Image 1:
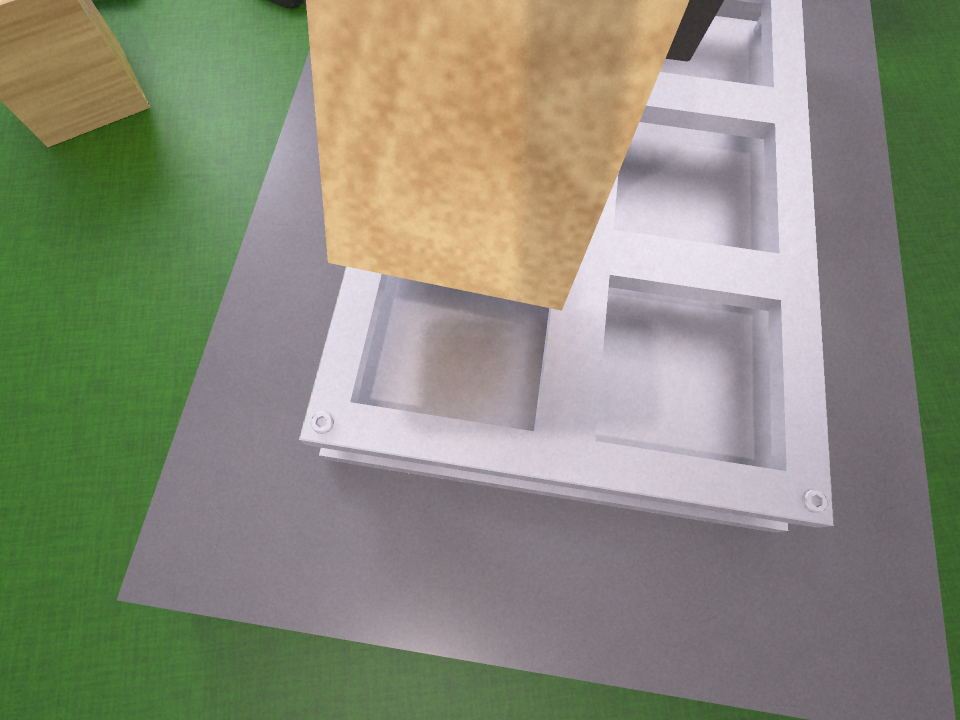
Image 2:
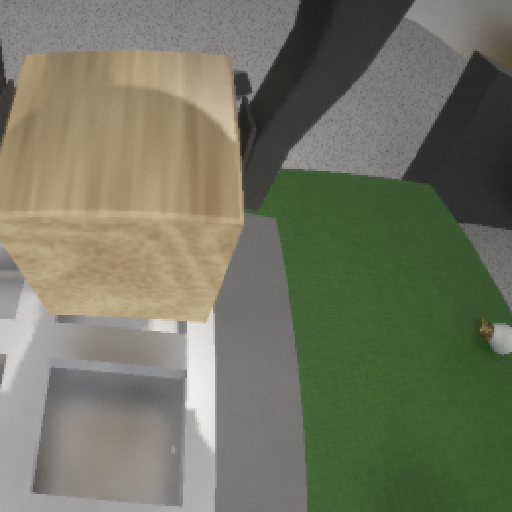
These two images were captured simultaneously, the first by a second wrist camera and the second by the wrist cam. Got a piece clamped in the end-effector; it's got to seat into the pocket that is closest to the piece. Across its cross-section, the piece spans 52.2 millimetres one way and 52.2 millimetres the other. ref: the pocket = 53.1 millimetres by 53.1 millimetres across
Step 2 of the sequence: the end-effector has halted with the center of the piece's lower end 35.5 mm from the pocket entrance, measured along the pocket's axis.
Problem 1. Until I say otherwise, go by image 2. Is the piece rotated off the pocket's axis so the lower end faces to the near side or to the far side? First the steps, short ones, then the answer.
Lower end at (131, 248)
50 mm back along its center line: (123, 162)
If it were straight, that would be at (144, 127)
The difference has a component of 29.5 px to the near side
At about 2.02 px/mm, that's 29.5 / 2.02 = 14.6 mm
Its top leans asin(14.6 / 50) = 17° that way, so its lower end points to the far side
So: far side

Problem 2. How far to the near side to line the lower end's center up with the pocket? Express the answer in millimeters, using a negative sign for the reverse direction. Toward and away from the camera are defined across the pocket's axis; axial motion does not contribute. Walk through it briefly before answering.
Image 2: lower end at (131, 248), pocket at (125, 276)
Image 1: lower end at (462, 215), pocket at (458, 331)
Let g be the gap along the axis, d the offset away from image 2's camera, and s the offset to the right in image 2
s ≈ 1.4 mm
In image 2 it looks 10.3 mm out along the axis: 0.64 g + 0.77 d = 10.3
In image 1 it looks 28.8 mm out along the axis: 0.39 g - 0.9 d + 0.19 s = 28.8
Solving: g = 35.7 mm, d = -16.3 mm
So: -16.3

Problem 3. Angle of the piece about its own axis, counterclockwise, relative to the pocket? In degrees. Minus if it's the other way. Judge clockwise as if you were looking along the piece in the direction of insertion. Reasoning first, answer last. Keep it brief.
Across its lower end, its midline runs from (60, 246) to (204, 252)
Matched to the pocket, that would run from (60, 246) to (204, 252)
So it's rolled about 0°
So: 0

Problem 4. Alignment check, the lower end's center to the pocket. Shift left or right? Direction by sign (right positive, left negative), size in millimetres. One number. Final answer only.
-1.4

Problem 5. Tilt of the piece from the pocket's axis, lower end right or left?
right
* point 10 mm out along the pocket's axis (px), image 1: (458, 317)
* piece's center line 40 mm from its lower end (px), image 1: (489, 50)
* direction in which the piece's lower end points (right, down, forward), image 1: [-0.15, 0.59, 0.80]
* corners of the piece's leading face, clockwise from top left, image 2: (68, 188), (204, 193), (203, 320), (52, 312)
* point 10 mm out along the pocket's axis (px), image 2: (127, 261)
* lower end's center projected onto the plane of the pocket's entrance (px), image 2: (125, 306)
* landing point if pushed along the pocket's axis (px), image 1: (463, 282)

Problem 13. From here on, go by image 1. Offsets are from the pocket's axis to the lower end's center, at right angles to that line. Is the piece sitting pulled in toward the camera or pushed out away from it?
Pushed out away from the camera, 16.1 mm.

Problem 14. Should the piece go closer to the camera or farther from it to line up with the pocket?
Closer
